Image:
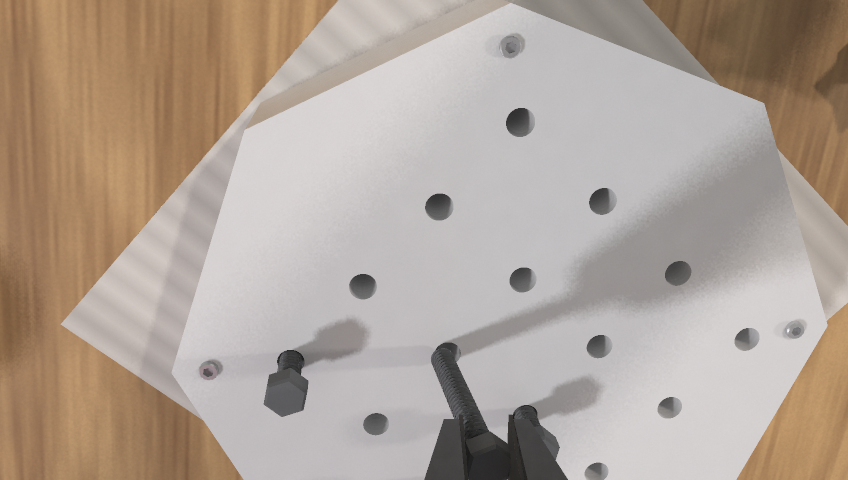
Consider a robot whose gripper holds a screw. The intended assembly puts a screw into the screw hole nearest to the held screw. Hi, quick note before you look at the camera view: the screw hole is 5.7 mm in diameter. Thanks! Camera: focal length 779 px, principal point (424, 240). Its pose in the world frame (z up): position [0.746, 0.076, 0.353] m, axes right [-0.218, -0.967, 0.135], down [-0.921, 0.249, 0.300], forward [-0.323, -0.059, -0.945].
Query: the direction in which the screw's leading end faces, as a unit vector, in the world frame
[0.06, 0.05, -1.00]

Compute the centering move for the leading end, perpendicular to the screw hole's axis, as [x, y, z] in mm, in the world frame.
[-0.3, -1.4, 0.1]

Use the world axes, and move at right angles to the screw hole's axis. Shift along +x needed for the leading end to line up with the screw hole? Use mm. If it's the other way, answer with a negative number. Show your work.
Move right ≈ 1.4 mm, along [-0.01, -1.00, 0.06]
Move farther from the camera ≈ 0.3 mm, along [-1.00, 0.01, -0.04]
x: 1.4 × -0.01 + 0.3 × -1.0 = -0.3 mm
=> -0.3

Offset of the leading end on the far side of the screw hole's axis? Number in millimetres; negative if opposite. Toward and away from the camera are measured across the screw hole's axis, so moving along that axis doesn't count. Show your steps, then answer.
Leading end at (441, 357), screw hole at (447, 354)
Gap along the axis ≈ 1.5 mm
Pushed straight in, it lands at (440, 354)
Its miss has a component of 1.3 px closer to the camera
Scale that way ≈ 4.12 px/mm
Offset = 1.3 / 4.12 = 0.3 mm
=> -0.3
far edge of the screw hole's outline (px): (450, 365)
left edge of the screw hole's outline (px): (434, 357)
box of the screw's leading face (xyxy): [430, 347, 452, 367]
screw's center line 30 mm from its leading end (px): (478, 440)
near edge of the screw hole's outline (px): (445, 342)
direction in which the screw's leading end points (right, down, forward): [-0.19, -0.35, 0.92]
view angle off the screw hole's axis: 30 degrees
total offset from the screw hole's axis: 1.4 mm
